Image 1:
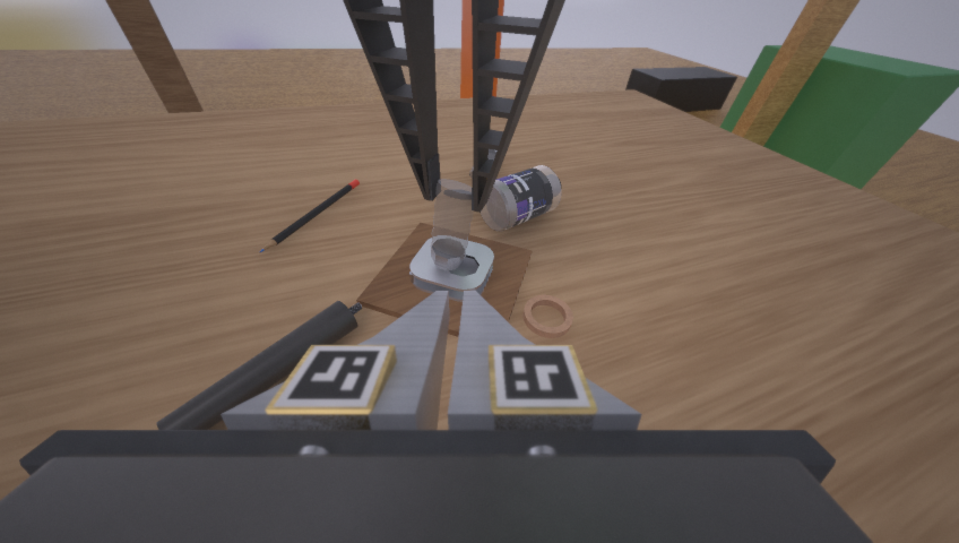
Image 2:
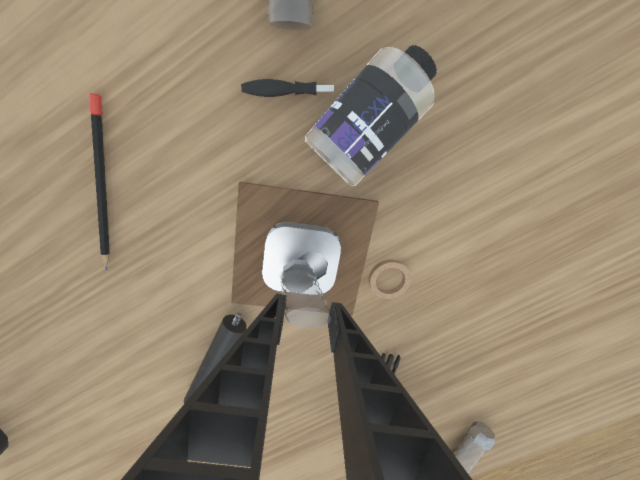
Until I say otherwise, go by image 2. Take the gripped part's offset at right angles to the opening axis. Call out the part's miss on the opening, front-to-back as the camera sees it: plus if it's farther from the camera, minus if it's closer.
+2 mm
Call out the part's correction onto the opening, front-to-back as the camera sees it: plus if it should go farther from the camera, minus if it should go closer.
-2 mm
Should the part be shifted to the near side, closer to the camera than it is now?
Yes
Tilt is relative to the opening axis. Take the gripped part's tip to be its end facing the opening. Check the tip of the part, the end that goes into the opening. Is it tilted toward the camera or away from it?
Away from it
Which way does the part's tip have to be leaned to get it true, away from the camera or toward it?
Toward
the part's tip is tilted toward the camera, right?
no
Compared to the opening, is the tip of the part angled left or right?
Left.
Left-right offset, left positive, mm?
13 mm
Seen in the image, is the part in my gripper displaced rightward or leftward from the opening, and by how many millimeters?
Leftward, 13 mm
